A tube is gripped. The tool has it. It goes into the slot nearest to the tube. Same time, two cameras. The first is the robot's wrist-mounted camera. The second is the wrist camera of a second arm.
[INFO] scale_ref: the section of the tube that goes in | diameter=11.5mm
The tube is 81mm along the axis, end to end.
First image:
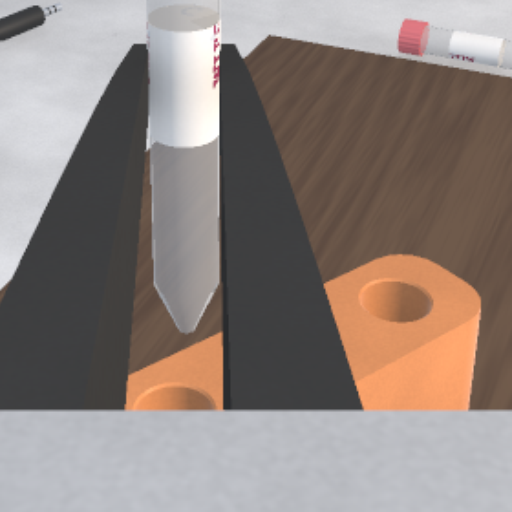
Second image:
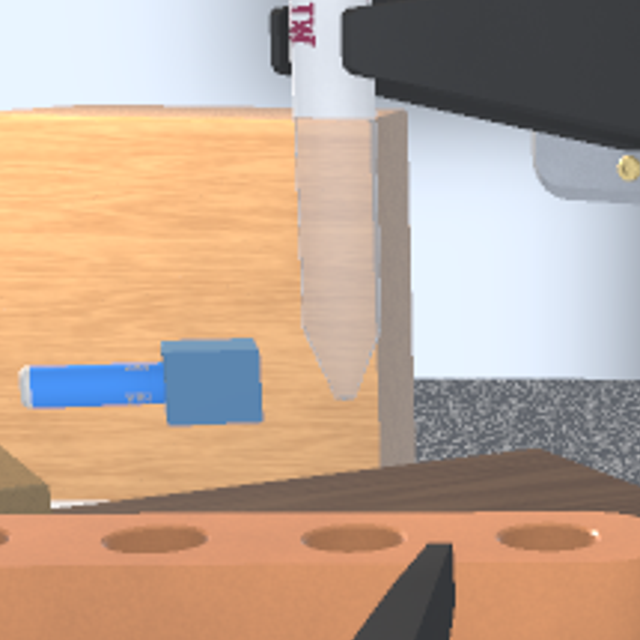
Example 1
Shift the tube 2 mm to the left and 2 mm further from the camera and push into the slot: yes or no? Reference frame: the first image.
Yes. It's already straight, so go ahead.
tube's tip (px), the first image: [186, 328]
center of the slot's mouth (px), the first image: [174, 410]
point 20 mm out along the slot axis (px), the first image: [173, 325]
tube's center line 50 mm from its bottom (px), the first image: [184, 76]
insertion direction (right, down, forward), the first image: [0.00, 0.91, 0.42]
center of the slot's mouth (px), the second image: [354, 537]
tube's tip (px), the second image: [344, 398]
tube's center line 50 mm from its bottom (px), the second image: [332, 43]
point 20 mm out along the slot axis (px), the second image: [349, 406]
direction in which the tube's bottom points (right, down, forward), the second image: [-0.02, 0.95, 0.30]
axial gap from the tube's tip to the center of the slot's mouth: 21 mm
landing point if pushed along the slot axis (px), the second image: [349, 532]
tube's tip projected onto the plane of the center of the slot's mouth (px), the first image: [187, 417]
